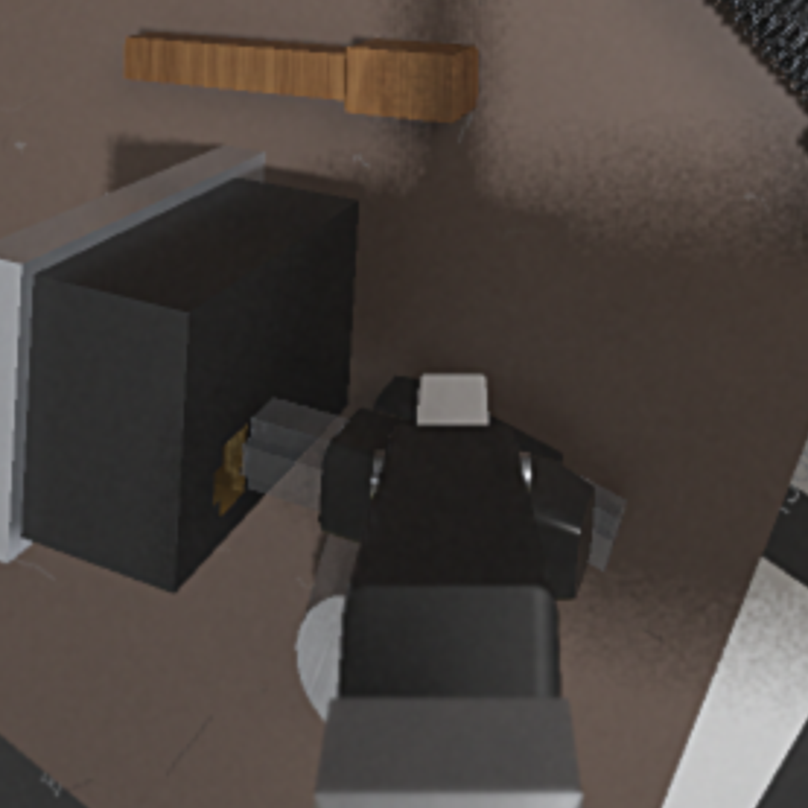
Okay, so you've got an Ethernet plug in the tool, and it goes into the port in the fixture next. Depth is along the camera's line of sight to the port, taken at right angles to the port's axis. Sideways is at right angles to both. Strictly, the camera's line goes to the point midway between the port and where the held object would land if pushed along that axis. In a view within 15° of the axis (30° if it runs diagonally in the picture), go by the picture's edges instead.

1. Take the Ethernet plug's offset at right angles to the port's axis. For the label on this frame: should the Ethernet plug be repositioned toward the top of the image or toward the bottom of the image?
Bottom
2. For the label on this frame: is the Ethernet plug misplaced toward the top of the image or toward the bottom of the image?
Top
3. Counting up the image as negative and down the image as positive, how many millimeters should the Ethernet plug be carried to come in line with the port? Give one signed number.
+5.0 mm
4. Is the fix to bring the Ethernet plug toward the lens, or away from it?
Away from the lens, 10.5 mm.
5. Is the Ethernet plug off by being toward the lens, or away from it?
Toward the lens, 10.5 mm.
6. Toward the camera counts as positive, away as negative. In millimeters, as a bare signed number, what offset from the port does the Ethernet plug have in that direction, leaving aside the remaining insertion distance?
10.5
